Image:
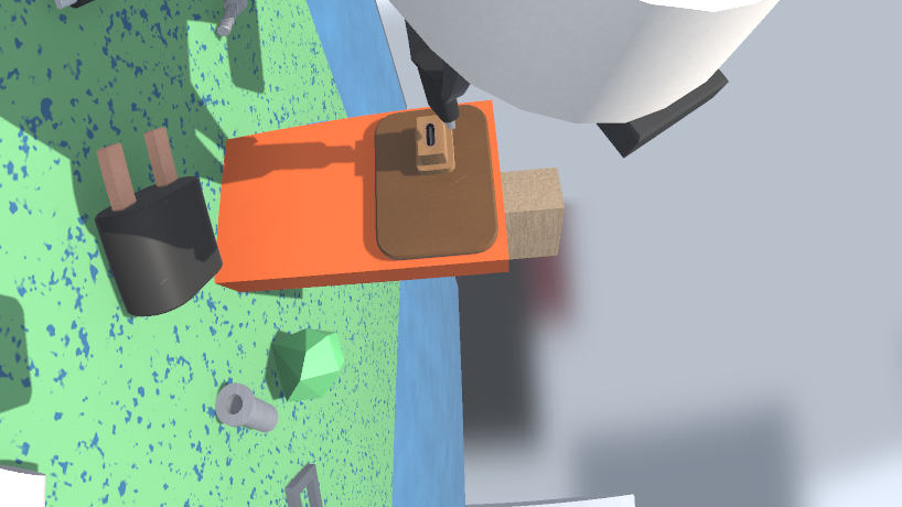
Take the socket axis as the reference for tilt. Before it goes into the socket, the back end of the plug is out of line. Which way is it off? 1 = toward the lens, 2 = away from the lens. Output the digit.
2
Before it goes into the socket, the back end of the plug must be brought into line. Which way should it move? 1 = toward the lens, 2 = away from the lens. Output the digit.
1
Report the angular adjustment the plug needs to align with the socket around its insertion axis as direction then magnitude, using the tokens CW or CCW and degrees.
CW 31.0
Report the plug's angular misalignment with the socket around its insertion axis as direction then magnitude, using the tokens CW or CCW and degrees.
CCW 31.0
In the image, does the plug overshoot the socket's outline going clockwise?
No.
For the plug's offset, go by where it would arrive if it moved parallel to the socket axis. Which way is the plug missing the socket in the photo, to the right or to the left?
It's missing it to the right.
